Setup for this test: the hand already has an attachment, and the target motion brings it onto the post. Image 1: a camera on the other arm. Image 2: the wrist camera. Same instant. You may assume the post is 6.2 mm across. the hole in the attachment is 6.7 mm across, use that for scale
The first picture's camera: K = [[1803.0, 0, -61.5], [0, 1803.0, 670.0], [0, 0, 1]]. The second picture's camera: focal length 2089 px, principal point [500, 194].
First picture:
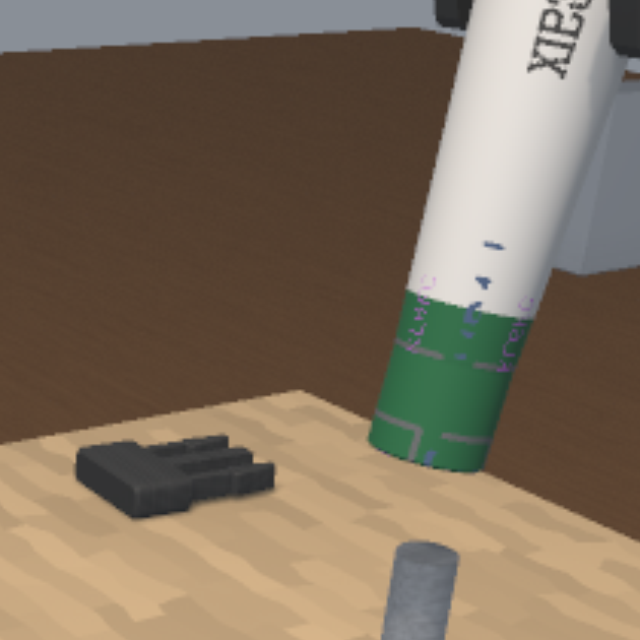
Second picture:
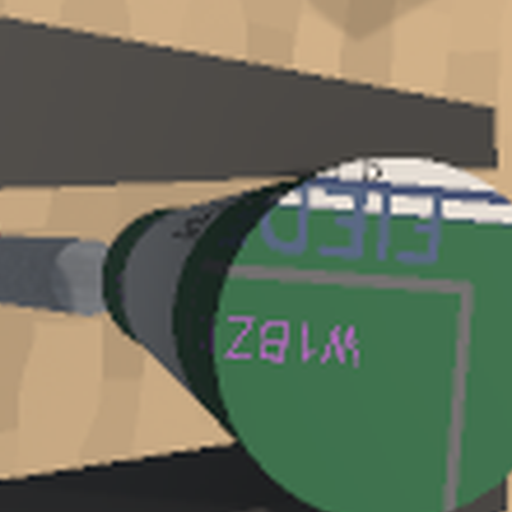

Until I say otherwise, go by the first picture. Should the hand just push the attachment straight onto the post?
Not yet. Swing the attachment's tail end 7° left and 10° to the near side, pivoting on its leading end. Shift the attachment 1.8 mm right and 2.6 mm to the far side. Then push it straight on.
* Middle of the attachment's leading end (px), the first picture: [424, 456]
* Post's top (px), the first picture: [427, 553]
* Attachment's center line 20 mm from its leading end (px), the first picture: [486, 247]
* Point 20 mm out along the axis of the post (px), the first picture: [461, 359]
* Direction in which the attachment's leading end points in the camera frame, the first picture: [-0.20, 0.92, 0.34]
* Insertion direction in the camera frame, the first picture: [-0.03, 0.89, 0.46]
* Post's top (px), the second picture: [88, 277]
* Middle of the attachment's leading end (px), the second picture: [173, 280]
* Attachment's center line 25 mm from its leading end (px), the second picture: [232, 295]
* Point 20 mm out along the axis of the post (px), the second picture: [177, 285]
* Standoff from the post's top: 10.9 mm
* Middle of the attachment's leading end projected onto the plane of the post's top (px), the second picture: [125, 276]
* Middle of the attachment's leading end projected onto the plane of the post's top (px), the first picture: [406, 560]
